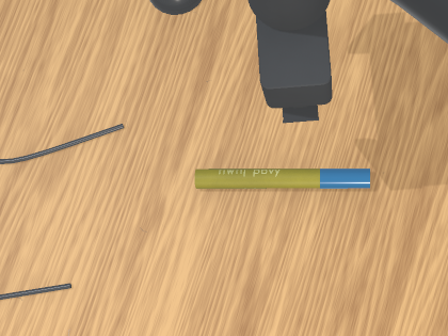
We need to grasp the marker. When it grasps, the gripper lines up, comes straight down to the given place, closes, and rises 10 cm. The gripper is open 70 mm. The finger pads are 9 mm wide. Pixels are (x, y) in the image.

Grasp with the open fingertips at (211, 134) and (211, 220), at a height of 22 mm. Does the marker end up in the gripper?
No.
